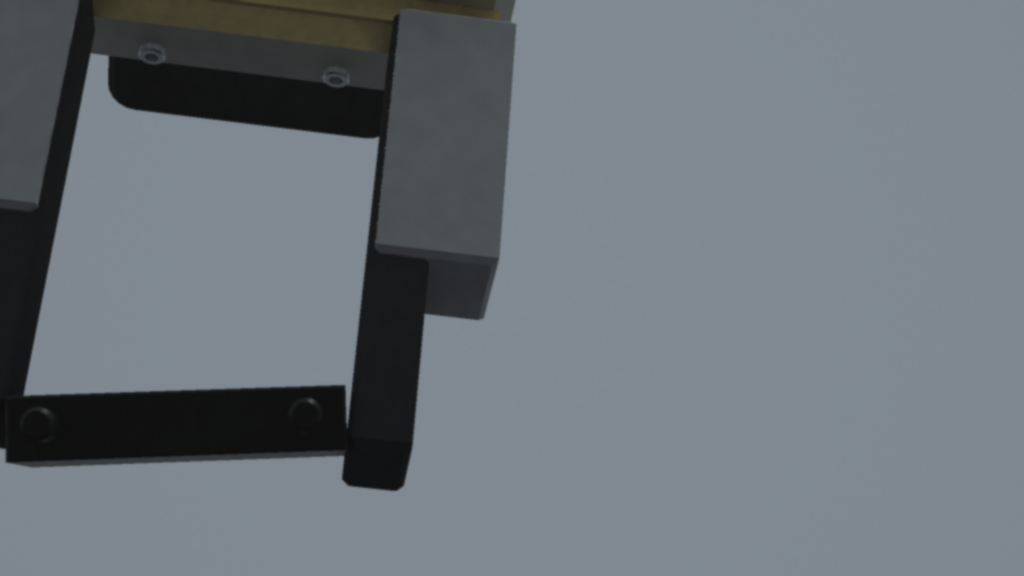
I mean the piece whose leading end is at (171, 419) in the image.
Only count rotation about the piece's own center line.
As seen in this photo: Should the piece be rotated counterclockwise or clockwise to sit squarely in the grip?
clockwise
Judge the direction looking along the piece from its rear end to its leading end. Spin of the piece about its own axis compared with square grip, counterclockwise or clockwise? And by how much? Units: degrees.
8° clockwise
